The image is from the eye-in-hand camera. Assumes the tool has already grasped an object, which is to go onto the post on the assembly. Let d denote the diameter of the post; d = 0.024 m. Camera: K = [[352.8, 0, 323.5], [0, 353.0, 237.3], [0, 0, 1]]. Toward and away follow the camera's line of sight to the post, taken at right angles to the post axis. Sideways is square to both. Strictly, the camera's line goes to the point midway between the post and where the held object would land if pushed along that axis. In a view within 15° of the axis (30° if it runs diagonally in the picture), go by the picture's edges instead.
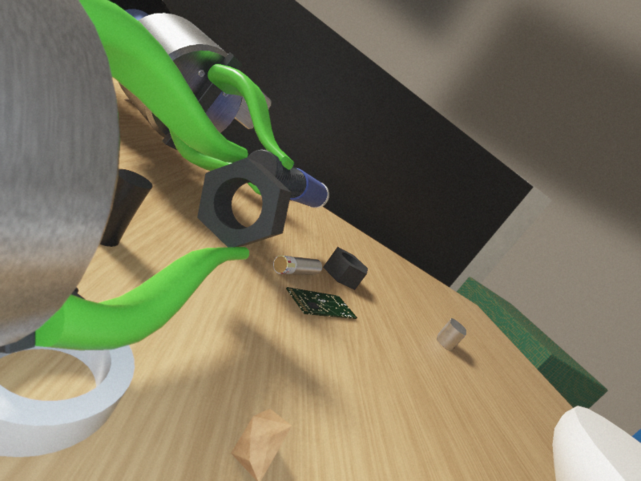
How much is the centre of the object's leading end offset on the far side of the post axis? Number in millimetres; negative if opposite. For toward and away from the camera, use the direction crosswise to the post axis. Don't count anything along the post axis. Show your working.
Leading end at (253, 205), post at (260, 167)
Gap along the axis ≈ 30.7 mm
Pushed straight on, it lands at (274, 210)
Its miss has a component of 28.2 px to the near side
Scale that way ≈ 1.49 px/mm
Offset = 28.2 / 1.49 = 18.9 mm
Answer: -18.9
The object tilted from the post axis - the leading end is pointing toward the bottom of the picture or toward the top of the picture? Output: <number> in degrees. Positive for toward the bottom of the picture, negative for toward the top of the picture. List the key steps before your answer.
Leading end at (253, 205)
20 mm back along its center line: (238, 203)
If it were straight, that would be at (235, 201)
The difference has a component of 1.2 px toward the bottom of the picture
At about 2.08 px/mm, that's 1.2 / 2.08 = 0.6 mm
Its rear end leans asin(0.6 / 20) = 2° that way, so its leading end points toward the top of the picture
Answer: -2
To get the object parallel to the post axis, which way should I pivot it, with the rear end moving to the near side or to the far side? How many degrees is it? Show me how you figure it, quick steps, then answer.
If it were straight, the object would be seen about 26° from end-on
It's seen about 21° from end-on
Its rear end leans 26 - 21 = 5° to the near side, so its leading end points to the far side
Answer: 5 degrees to the far side
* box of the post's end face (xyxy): [244, 150, 276, 184]
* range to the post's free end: 23.0 cm
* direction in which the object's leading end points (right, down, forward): [0.17, -0.05, 0.98]
